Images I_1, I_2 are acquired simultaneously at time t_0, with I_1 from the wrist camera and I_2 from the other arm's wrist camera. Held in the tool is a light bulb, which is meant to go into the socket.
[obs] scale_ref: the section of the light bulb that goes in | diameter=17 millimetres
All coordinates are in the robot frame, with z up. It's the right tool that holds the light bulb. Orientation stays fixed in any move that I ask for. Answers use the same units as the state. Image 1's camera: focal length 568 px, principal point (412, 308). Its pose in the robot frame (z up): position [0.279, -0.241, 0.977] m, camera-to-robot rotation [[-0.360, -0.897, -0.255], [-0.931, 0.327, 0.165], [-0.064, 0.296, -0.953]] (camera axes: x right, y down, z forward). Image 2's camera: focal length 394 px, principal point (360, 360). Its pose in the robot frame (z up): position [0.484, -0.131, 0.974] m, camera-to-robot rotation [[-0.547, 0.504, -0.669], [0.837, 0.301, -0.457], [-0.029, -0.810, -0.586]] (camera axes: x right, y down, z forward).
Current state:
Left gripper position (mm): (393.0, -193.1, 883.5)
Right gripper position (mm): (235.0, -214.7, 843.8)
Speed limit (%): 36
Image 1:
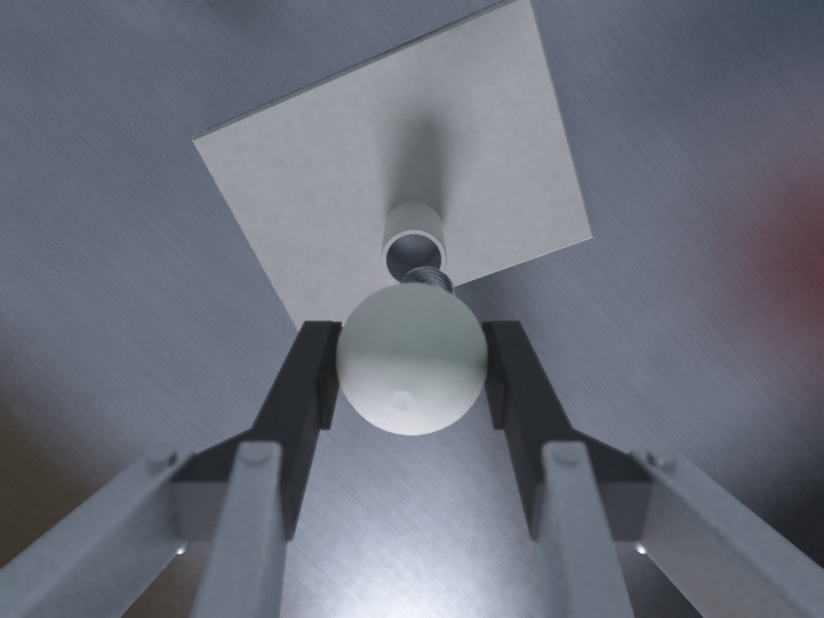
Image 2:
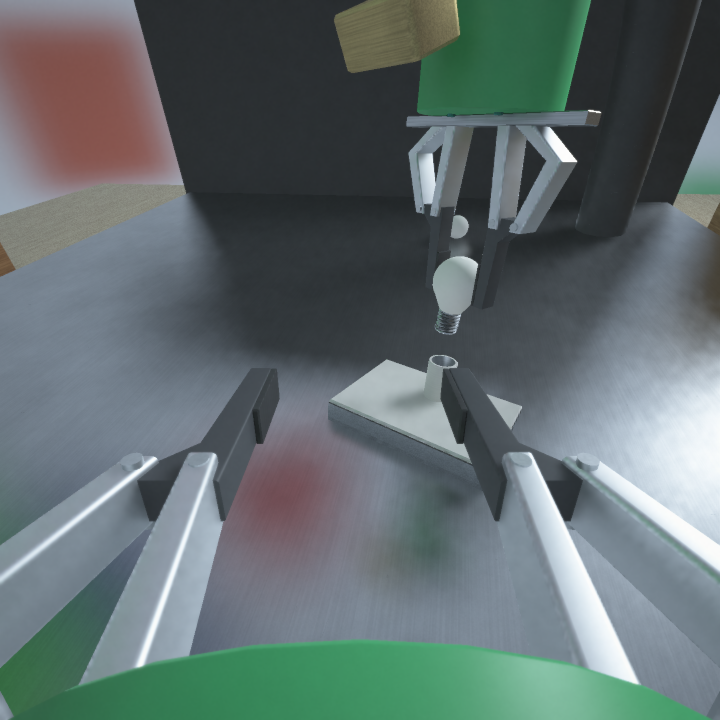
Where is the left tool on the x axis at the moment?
393.0
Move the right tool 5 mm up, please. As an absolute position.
(235.0, -214.7, 848.8)
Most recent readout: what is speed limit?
36%
